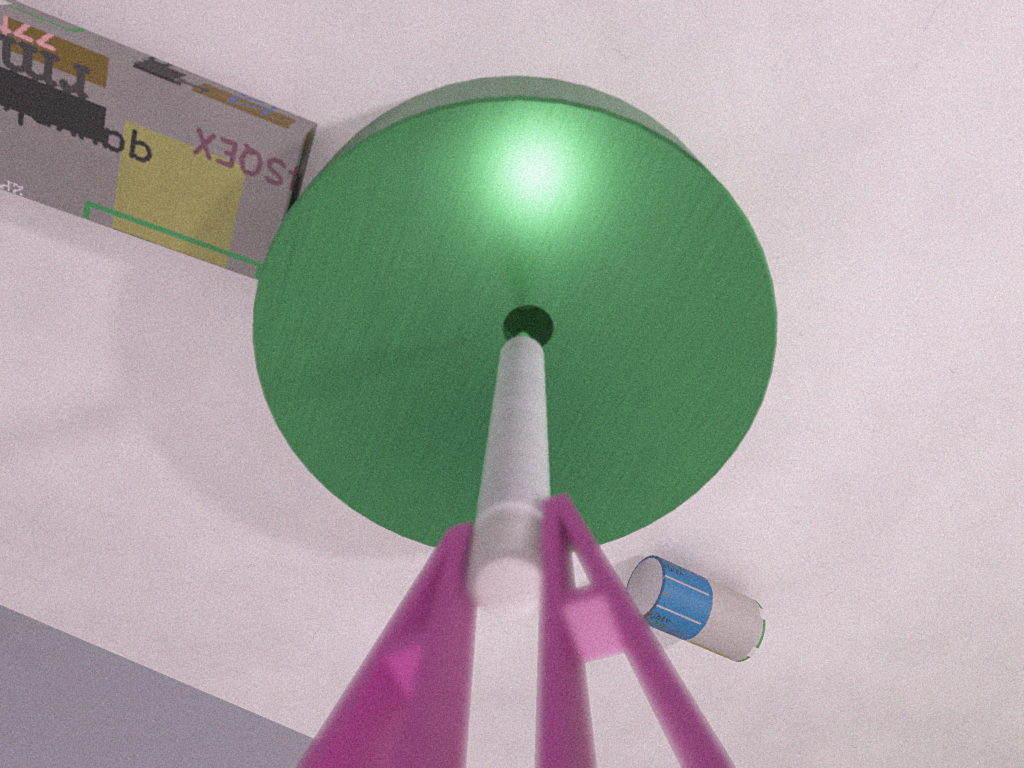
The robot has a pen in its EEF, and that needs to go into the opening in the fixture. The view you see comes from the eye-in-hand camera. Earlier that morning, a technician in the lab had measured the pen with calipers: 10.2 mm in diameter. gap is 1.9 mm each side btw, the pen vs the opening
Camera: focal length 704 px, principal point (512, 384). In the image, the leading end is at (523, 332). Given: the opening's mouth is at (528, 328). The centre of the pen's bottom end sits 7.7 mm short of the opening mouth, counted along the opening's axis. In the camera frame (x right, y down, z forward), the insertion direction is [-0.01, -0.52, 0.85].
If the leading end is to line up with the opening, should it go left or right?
Right

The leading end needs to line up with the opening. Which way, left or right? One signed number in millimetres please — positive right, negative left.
1.4

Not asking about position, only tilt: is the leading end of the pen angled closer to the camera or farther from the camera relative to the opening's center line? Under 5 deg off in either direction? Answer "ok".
Farther

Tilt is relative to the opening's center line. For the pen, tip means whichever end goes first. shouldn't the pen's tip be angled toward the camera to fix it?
yes

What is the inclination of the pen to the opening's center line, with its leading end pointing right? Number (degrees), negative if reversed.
1

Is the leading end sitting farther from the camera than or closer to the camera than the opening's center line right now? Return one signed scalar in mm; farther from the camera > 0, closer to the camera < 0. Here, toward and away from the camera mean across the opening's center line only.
-2.7

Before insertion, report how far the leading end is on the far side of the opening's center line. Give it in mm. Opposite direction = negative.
-2.7
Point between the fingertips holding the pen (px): (511, 522)
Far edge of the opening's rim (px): (529, 350)
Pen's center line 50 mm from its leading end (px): (519, 401)
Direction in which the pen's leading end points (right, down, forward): [0.03, -0.34, 0.94]
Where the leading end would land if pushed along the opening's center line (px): (522, 319)
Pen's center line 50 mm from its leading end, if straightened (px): (528, 445)
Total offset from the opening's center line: 3.0 mm
